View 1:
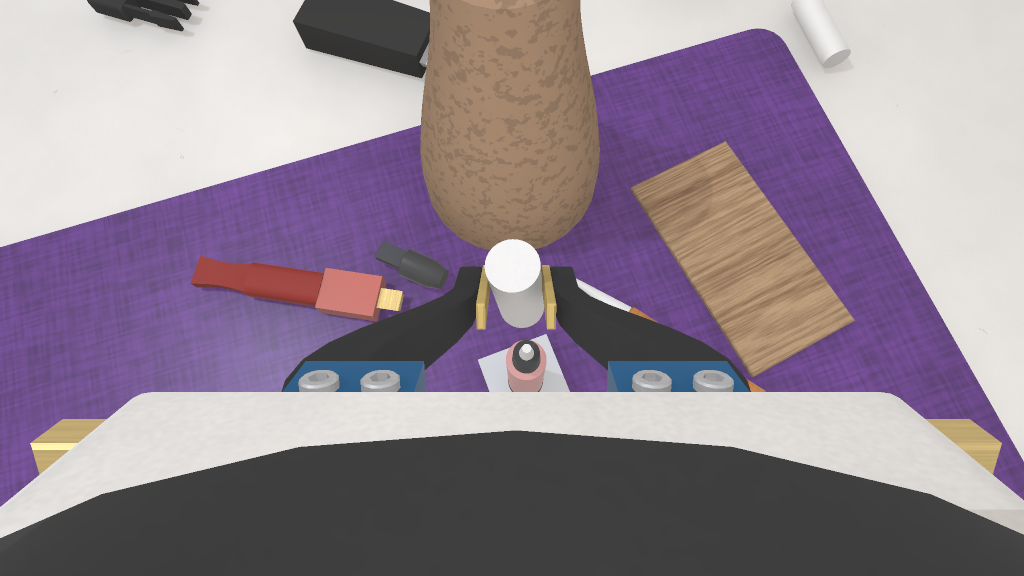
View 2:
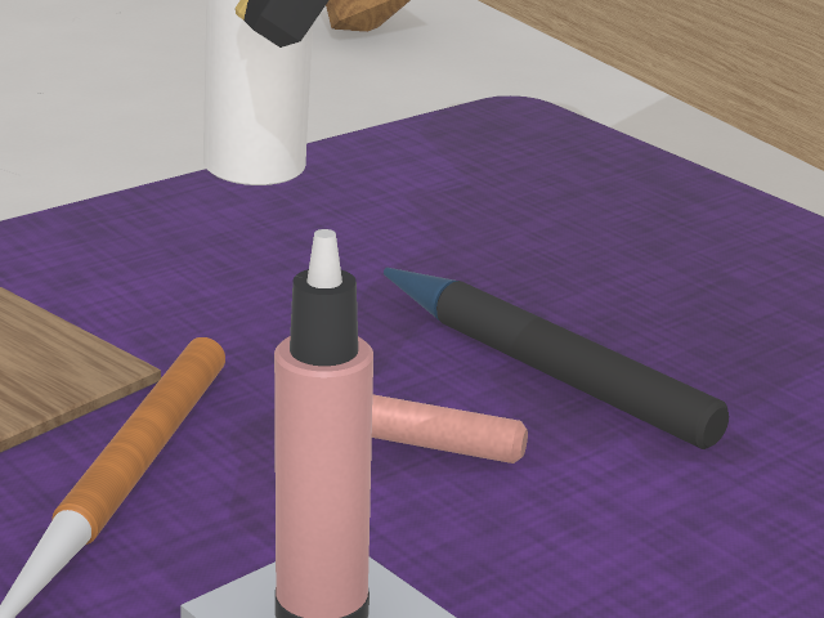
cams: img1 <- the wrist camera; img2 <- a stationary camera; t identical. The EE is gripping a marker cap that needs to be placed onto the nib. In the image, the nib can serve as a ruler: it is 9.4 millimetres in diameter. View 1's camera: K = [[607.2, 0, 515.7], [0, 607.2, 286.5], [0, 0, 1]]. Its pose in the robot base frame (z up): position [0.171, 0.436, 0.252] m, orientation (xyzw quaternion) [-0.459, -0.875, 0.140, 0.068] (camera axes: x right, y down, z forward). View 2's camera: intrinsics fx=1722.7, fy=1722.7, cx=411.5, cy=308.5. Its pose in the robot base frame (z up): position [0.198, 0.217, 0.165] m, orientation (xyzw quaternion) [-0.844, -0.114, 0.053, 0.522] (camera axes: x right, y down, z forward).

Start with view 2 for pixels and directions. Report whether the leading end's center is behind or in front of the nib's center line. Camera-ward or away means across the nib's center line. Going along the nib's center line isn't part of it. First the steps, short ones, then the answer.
View 2: leading end at (254, 164), nib at (325, 233)
View 1: leading end at (522, 306), nib at (526, 348)
Let g be the gap along the axis, d the offset away from view 2's camera, and s the offset to the right in view 2
s ≈ -9.1 mm
In view 2 it looks 8.6 mm out along the axis: 0.91 g + 0.41 d + 0.01 s = 8.6
In view 1 it looks -1.8 mm across the axis (right is positive): 0.97 d - 0.25 s = -1.8
Solving: g = 11.4 mm, d = -4.2 mm
Answer: in front
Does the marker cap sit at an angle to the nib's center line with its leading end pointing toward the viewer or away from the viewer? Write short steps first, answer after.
If it were straight, the marker cap would be seen about 68° from end-on
It's seen about 65° from end-on
Its back end leans 68 - 65 = 3° toward the viewer, so its leading end points away from the viewer
Answer: away
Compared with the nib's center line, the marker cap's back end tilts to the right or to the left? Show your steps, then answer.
Leading end at (254, 164)
10 mm back along its center line: (257, 90)
If it were straight, that would be at (253, 88)
The difference has a component of 3.7 px to the right
At about 8.15 px/mm, that's 3.7 / 8.15 = 0.5 mm
Its back end leans asin(0.5 / 10) = 3° that way, so its leading end points to the left
Answer: right
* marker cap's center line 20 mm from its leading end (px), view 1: (517, 287)
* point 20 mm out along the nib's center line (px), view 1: (527, 332)
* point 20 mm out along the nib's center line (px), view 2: (326, 89)
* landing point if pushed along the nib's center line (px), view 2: (255, 246)
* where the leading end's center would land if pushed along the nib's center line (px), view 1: (522, 316)
